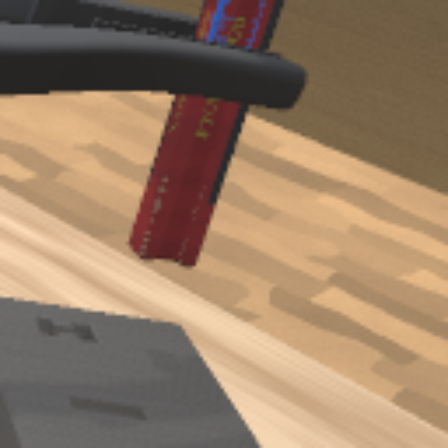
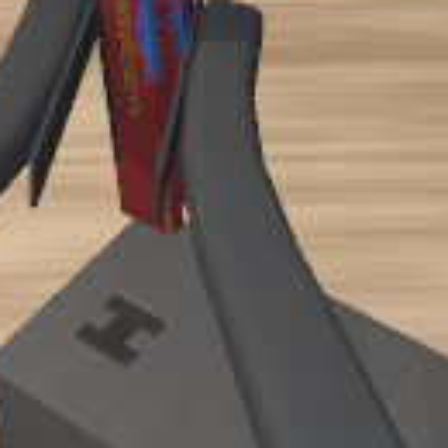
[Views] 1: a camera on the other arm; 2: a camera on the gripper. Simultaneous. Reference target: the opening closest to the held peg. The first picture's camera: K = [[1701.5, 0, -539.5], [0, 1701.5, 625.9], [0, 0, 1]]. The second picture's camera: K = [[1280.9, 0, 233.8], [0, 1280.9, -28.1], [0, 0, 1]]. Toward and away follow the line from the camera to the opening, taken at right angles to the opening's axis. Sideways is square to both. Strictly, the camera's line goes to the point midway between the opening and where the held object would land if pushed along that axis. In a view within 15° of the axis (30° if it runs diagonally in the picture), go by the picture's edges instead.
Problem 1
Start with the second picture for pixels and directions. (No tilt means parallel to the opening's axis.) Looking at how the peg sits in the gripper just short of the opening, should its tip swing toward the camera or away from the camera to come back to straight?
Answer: Its tip should swing 3.6° away from the camera.
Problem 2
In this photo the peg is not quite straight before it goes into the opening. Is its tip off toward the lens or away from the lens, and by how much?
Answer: Toward the lens, 3.6°
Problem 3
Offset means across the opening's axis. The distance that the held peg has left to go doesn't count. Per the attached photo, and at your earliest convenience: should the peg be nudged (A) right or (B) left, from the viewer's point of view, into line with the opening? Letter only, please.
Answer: B
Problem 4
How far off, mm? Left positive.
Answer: -6.6 mm
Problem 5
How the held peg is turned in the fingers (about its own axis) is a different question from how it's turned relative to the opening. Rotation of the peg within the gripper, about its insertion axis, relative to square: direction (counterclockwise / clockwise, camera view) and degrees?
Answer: clockwise, 30.9°
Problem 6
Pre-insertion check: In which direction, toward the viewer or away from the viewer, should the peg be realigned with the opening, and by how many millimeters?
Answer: Toward the viewer, 7.6 mm
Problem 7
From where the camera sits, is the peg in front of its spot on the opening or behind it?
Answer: behind
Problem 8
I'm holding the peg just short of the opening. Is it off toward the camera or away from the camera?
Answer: It's off away from the camera.
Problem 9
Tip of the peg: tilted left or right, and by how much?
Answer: Right by 3.2°
